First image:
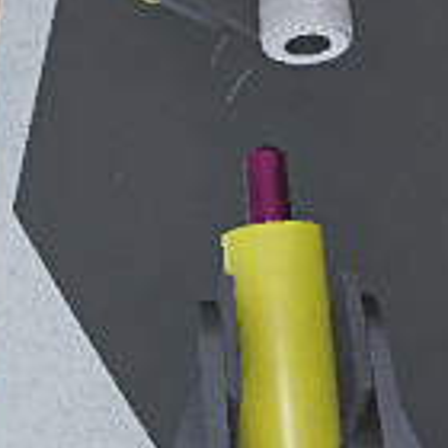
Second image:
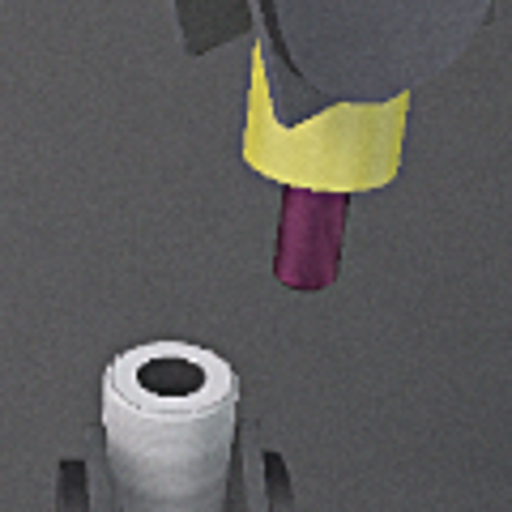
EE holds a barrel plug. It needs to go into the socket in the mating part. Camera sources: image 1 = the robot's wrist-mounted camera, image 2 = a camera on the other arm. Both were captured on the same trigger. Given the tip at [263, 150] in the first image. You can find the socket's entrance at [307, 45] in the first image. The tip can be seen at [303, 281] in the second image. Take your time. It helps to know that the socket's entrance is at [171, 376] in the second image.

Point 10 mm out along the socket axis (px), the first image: [314, 118]
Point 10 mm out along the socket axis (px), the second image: [177, 280]
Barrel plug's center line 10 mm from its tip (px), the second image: [319, 170]
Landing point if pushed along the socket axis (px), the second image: [291, 384]
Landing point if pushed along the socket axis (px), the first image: [259, 76]

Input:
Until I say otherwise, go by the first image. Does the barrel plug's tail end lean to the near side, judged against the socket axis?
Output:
No

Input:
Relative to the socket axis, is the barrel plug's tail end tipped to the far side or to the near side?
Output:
Far side

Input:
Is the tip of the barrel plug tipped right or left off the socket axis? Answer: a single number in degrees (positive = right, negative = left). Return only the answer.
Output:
-2

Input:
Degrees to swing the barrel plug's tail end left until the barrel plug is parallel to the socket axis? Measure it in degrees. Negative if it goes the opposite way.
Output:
2

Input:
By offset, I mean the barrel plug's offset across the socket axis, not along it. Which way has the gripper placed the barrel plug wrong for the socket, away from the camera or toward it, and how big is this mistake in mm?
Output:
Away from the camera, 8.2 mm.

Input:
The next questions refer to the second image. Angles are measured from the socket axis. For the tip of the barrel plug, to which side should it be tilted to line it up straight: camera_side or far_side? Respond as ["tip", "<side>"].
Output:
["tip", "far_side"]

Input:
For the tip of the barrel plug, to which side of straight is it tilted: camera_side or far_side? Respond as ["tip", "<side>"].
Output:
["tip", "camera_side"]
